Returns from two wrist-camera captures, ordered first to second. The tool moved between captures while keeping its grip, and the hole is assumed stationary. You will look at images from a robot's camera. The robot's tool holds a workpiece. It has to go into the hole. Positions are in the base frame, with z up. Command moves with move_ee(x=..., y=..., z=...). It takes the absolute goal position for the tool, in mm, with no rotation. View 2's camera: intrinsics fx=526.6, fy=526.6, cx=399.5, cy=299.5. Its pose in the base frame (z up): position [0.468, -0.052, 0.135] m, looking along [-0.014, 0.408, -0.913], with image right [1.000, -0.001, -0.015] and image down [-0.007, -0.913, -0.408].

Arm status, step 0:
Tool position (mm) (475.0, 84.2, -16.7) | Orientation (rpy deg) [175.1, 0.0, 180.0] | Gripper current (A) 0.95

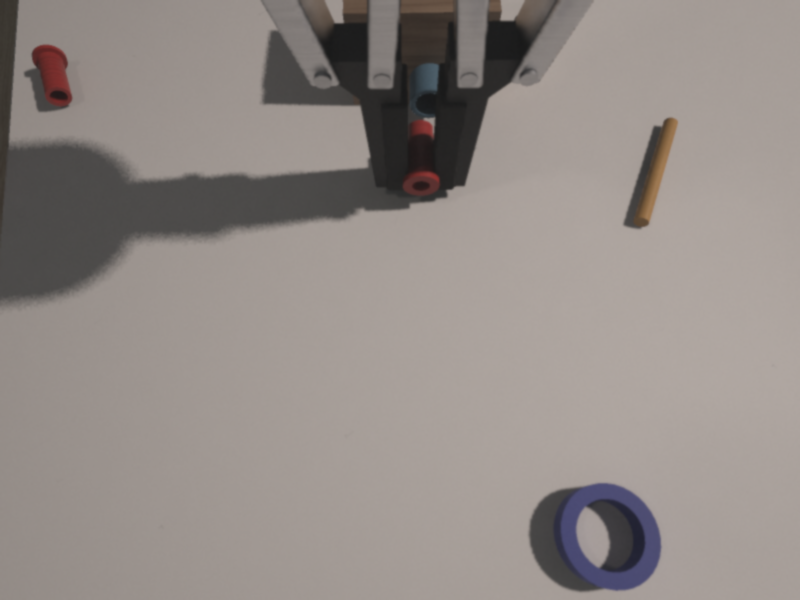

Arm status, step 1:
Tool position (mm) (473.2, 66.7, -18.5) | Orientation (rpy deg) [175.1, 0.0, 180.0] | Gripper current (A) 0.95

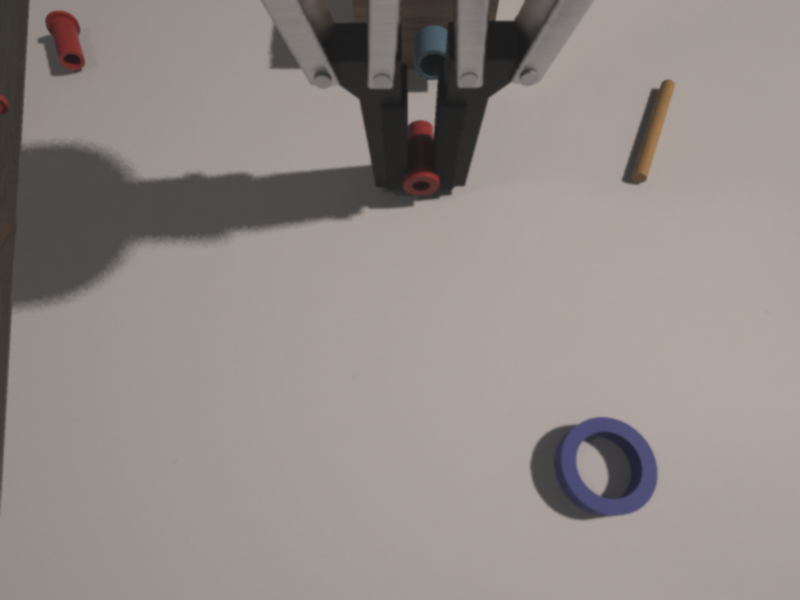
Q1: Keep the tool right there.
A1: move_ee(x=473.2, y=66.7, z=-18.5)
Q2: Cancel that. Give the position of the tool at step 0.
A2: (475.0, 84.2, -16.7)
